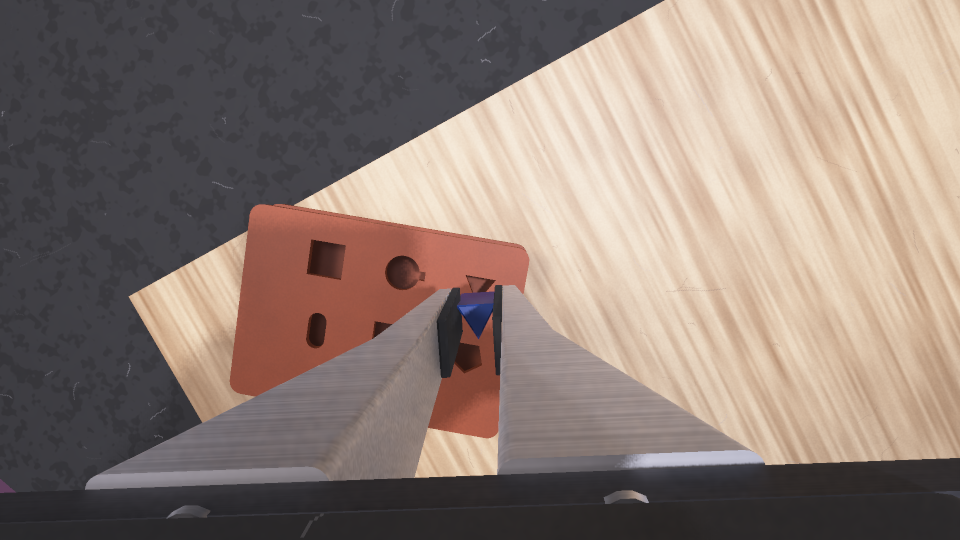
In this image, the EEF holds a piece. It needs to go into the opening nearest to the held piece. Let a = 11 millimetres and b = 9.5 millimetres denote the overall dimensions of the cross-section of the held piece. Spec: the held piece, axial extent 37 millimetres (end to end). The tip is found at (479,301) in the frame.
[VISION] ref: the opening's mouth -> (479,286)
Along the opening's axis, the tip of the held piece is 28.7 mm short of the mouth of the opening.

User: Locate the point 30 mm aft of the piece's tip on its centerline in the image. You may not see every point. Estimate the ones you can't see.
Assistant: (477,313)
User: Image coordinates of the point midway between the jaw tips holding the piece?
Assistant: (478,308)
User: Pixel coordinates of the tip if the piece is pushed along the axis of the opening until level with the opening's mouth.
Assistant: (482,288)
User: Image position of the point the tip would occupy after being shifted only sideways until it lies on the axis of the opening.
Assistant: (476,299)
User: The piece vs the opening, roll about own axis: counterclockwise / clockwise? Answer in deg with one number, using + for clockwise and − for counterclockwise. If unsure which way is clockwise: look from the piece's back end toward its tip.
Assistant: -13
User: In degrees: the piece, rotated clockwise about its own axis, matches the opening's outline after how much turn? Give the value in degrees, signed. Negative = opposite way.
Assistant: 13
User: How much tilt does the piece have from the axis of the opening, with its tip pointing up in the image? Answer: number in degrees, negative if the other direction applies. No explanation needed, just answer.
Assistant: -4
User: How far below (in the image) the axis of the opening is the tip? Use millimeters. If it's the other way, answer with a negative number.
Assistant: 0.9
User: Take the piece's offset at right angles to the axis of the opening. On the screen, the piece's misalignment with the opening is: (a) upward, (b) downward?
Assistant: (b) downward
